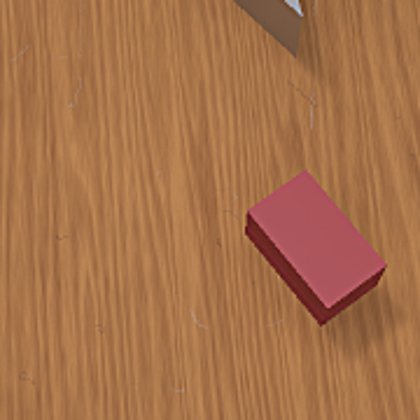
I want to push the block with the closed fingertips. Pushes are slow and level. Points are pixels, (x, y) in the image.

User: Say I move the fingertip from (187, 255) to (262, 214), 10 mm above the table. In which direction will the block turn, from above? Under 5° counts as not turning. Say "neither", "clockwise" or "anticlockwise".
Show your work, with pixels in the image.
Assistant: In the image, it goes mostly right.
The center of mass is at (313, 248).
The push's line passes above the center of mass.
Pushing right, above the center of mass, turns it clockwise.
Answer: clockwise
